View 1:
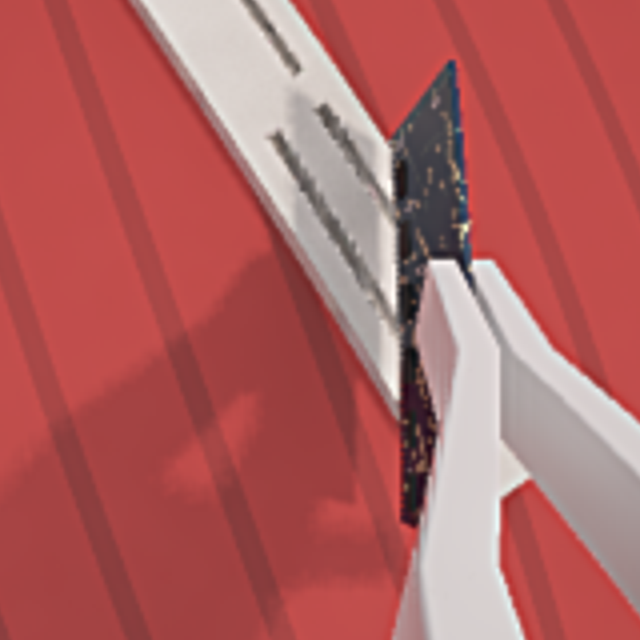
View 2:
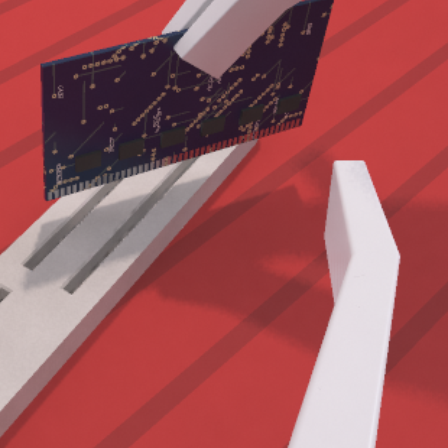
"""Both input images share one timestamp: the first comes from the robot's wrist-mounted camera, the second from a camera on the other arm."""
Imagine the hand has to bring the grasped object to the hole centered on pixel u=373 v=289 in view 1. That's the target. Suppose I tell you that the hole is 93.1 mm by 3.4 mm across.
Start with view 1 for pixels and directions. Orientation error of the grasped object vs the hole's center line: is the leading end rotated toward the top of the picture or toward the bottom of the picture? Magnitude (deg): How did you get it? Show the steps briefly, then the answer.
Leading end at (400,327)
10 mm back along its center line: (410,322)
If it were straight, that would be at (411,323)
The difference has a component of 0.7 px toward the top of the picture
At about 4.44 px/mm, that's 0.7 / 4.44 = 0.2 mm
Its back end leans asin(0.2 / 10) = 1° that way, so its leading end points toward the bottom of the picture
Answer: 1 degree down
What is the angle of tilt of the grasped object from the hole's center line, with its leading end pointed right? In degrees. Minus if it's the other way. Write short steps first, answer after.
Leading end at (400,327)
10 mm back along its center line: (410,322)
If it were straight, that would be at (411,323)
The difference has a component of 0.4 px left
At about 4.25 px/mm, that's 0.4 / 4.25 = 0.1 mm
Its back end leans asin(0.1 / 10) = 1° that way, so its leading end points right
Answer: 1
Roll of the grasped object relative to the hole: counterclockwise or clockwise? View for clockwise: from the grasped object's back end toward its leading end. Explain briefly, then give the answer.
Across its leading end, its midline runs from (392,149) to (402,511)
Matched to the hole, that would run from (302,173) to (492,481)
So it's rolled about 31° clockwise
Answer: Clockwise
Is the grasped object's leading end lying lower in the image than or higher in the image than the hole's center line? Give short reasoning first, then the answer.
Leading end at (400,327), hole at (373,289)
Gap along the axis ≈ 8.7 mm
Pushed straight in, it lands at (391,330)
Its miss has a component of 40.7 px toward the bottom of the picture
Scale that way ≈ 4.07 px/mm
Offset = 40.7 / 4.07 = 10.0 mm
Answer: Lower
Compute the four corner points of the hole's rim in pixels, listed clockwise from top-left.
(268,137), (279,130), (473,443), (462,450)
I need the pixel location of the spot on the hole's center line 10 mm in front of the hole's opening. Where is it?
(382,284)
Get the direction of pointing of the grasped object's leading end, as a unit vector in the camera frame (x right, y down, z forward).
[0.01, 0.14, 0.99]
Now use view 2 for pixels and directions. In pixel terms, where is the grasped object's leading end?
(179,160)
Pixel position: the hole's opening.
(155,196)
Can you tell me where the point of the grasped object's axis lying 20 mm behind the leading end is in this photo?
(185,114)
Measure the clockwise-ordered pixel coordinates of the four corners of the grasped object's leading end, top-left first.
(51,196), (293,124), (295,127), (53,199)
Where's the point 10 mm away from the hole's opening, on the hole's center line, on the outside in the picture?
(157,174)
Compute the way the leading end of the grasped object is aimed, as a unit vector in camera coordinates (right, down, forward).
[-0.07, 0.68, 0.73]
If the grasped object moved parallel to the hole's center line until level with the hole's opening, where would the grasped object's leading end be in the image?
(176,179)
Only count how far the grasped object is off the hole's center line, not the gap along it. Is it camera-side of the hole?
No.
